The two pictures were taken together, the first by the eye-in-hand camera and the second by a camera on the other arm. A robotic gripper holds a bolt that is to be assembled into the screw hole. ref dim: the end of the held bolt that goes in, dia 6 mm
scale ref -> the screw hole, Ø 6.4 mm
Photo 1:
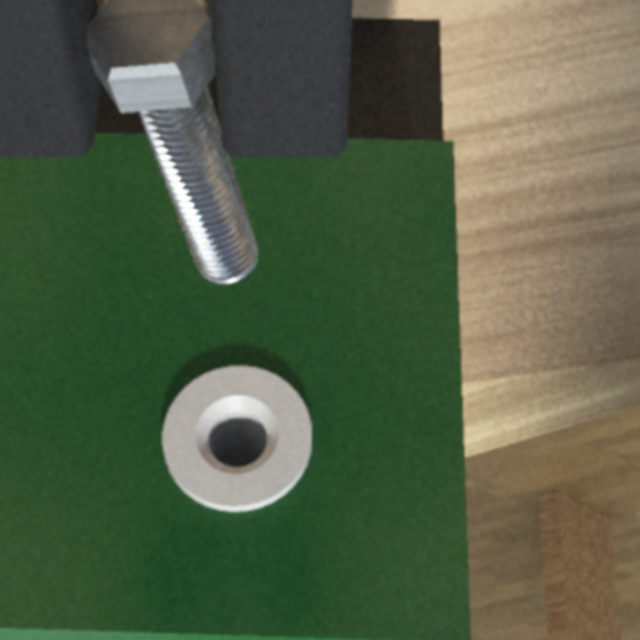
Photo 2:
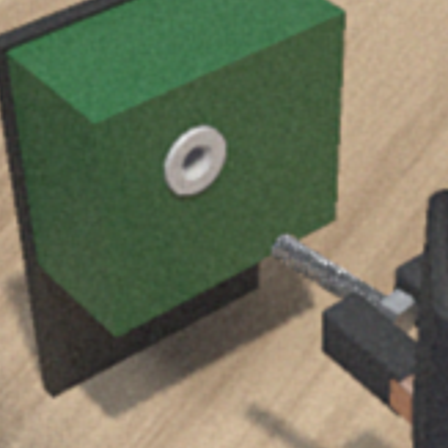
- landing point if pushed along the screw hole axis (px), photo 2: (197, 178)
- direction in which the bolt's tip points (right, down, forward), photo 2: [-0.74, -0.51, 0.44]
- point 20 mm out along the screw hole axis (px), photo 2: (254, 207)
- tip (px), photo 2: (281, 246)
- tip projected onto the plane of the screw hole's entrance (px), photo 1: (241, 395)
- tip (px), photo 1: (227, 257)
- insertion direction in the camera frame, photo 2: [-0.65, -0.58, 0.50]

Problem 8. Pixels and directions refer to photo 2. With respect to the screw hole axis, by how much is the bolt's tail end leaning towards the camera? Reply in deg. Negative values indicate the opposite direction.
-4
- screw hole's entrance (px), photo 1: (237, 434)
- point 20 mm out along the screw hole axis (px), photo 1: (227, 347)

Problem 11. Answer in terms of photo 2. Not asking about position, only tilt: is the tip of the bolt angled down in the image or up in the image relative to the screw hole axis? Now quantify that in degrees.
down, 6°
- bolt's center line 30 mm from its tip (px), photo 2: (388, 313)

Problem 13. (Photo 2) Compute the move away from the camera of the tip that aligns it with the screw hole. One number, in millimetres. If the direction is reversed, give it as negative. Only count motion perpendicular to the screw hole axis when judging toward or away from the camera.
-3.5

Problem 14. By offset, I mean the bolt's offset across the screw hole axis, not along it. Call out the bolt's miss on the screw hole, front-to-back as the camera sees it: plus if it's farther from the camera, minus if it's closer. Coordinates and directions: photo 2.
+3.5 mm
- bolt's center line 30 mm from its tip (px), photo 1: (159, 58)
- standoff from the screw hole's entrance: 29.4 mm
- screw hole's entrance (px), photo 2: (197, 162)

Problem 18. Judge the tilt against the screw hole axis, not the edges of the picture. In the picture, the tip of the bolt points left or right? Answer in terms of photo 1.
right

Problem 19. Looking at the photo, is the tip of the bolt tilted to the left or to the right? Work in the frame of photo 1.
To the right.
